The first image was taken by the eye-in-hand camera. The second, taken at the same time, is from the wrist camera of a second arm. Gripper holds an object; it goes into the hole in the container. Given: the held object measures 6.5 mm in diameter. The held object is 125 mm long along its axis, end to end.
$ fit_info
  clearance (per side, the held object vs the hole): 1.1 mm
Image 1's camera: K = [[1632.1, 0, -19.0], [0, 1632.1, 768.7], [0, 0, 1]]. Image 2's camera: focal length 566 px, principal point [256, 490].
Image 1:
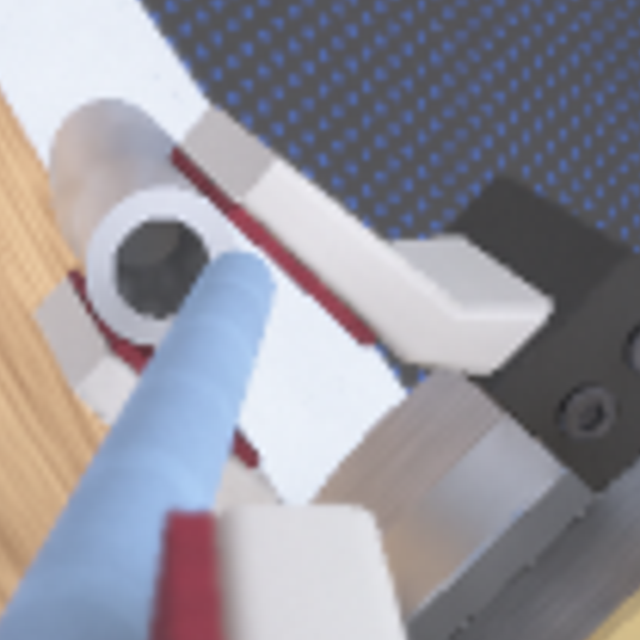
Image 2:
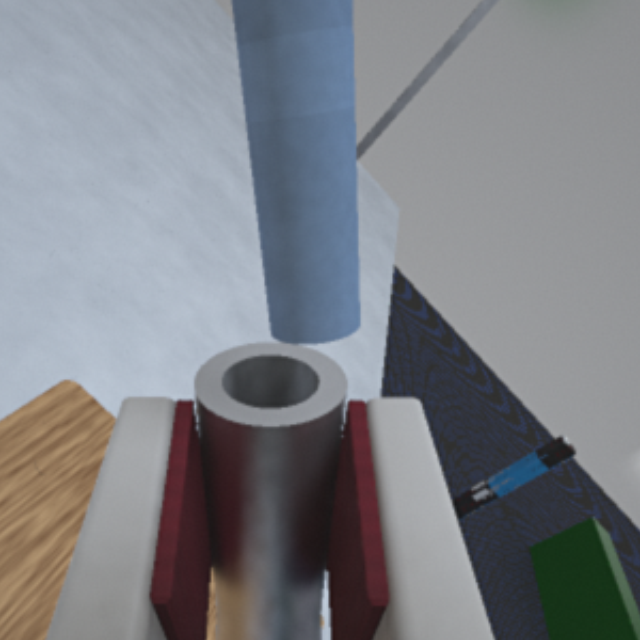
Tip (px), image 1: [236, 290]
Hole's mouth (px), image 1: [161, 268]
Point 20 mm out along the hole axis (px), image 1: [181, 307]
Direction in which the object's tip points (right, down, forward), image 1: [0.21, -0.42, 0.88]
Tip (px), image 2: [315, 327]
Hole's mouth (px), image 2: [270, 380]
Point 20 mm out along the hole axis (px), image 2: [272, 111]
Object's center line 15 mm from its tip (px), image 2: [297, 73]
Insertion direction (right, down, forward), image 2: [0.01, 0.73, 0.69]
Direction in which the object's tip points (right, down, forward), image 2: [0.13, 0.81, 0.57]
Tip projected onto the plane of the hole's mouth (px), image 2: [309, 412]
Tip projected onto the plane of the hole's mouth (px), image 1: [226, 276]
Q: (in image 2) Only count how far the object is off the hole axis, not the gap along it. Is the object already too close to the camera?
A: Yes
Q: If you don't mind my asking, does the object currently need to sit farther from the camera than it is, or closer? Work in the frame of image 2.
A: farther
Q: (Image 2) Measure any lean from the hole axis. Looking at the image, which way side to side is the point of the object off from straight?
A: Right
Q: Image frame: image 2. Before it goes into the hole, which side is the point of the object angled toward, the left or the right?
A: It's angled toward the right.
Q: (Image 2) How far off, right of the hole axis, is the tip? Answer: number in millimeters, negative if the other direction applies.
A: 3.4
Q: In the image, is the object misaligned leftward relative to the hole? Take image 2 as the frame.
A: No
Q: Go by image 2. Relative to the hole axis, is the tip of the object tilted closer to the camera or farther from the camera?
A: Closer
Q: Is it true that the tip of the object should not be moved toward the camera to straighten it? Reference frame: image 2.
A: Yes
